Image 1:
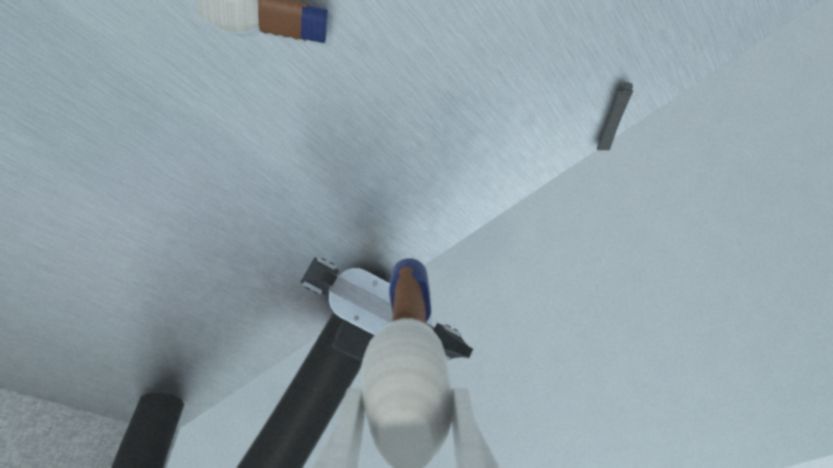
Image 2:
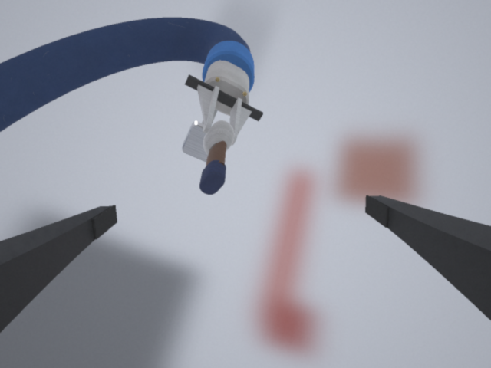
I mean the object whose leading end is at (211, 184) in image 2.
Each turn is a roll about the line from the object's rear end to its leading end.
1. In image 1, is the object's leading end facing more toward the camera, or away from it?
away
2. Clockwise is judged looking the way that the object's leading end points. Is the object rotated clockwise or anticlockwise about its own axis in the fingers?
anticlockwise
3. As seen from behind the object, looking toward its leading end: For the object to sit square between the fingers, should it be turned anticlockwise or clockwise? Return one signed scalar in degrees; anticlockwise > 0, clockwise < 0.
-9
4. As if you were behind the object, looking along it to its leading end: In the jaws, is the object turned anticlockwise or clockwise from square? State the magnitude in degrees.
9° anticlockwise
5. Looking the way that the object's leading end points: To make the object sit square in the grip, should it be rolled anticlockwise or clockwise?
clockwise
